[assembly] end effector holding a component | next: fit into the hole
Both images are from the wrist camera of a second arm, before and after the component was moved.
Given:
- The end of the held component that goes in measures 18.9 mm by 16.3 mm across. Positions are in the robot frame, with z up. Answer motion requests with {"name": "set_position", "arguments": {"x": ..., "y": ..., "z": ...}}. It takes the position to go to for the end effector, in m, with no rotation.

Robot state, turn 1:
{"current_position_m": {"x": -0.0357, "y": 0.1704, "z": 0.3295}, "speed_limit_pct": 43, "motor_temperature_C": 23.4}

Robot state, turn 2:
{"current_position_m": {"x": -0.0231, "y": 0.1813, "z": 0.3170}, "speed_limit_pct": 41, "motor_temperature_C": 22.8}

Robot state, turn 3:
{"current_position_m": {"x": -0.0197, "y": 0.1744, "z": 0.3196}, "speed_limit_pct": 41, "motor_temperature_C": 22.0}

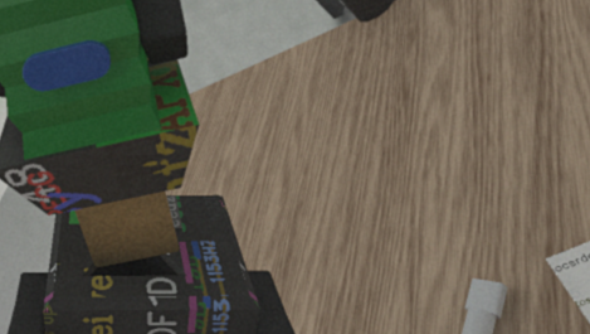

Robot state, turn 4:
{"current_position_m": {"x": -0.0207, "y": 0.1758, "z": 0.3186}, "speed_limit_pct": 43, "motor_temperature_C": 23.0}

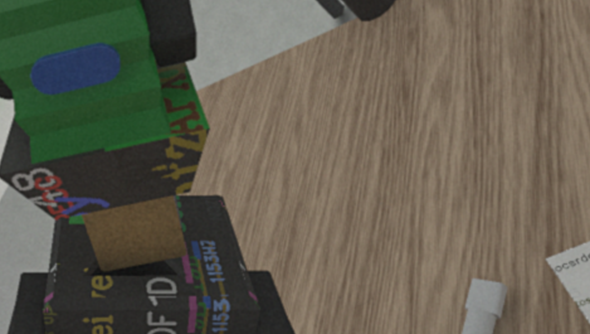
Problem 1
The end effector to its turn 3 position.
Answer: {"name": "set_position", "arguments": {"x": -0.0197, "y": 0.1744, "z": 0.3196}}
